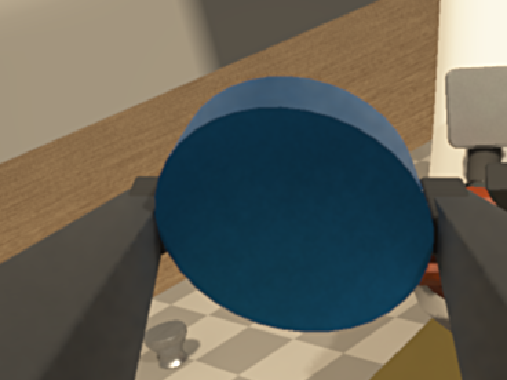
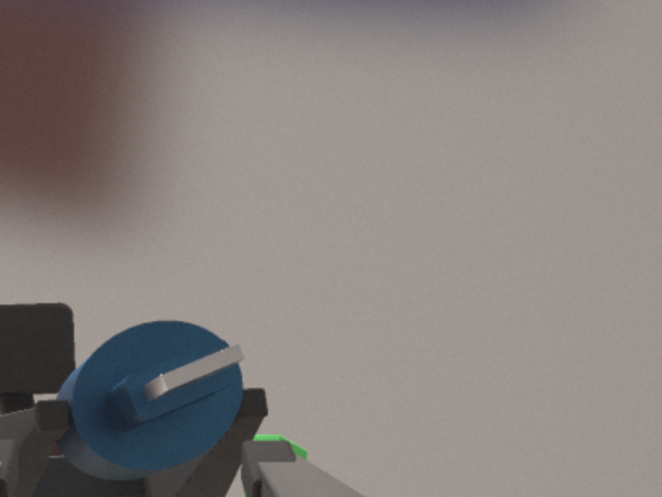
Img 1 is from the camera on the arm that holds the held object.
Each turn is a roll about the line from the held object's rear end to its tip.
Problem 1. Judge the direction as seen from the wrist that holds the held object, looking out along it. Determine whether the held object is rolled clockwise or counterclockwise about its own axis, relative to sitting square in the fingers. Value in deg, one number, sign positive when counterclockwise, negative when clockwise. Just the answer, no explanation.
-19
